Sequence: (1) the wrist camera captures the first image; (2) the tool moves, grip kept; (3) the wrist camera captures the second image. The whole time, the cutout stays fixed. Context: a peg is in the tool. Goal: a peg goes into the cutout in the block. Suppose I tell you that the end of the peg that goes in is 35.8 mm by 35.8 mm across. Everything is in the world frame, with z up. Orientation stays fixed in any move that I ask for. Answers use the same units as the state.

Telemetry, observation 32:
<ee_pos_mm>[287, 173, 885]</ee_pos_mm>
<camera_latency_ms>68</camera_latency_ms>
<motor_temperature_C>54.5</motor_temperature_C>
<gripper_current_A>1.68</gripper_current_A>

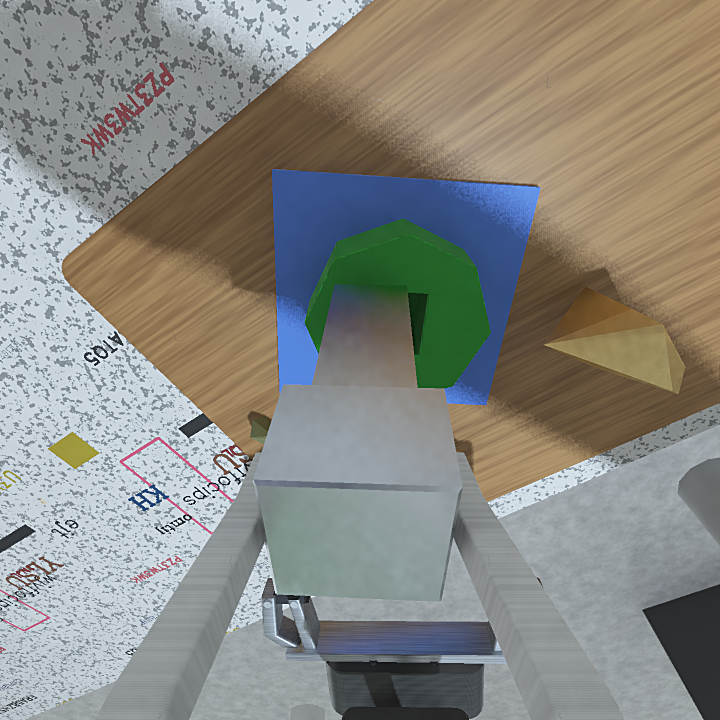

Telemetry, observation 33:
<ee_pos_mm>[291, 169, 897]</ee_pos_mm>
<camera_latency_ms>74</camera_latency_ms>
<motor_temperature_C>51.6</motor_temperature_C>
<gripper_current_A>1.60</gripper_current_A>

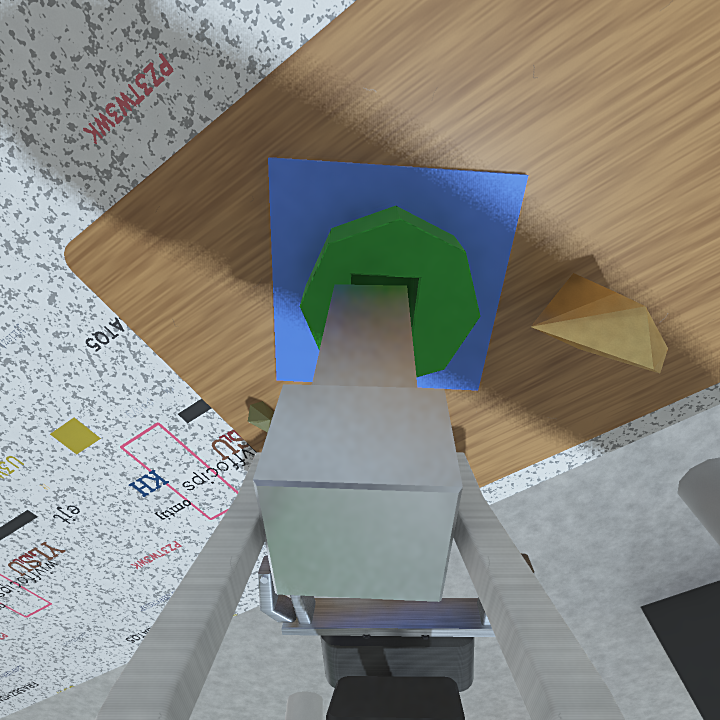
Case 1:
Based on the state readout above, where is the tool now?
[291, 169, 897]

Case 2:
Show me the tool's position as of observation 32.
[287, 173, 885]

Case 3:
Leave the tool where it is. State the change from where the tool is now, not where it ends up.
[0, 0, 0]
